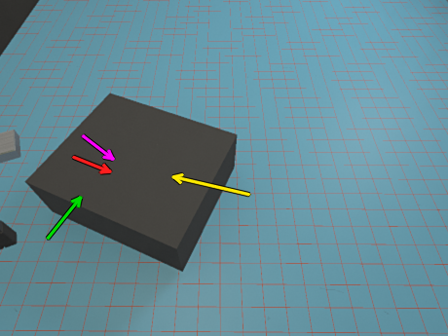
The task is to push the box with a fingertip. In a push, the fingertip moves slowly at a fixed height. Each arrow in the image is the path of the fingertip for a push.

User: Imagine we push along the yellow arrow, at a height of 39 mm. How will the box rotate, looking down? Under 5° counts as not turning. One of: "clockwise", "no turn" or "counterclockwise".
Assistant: no turn
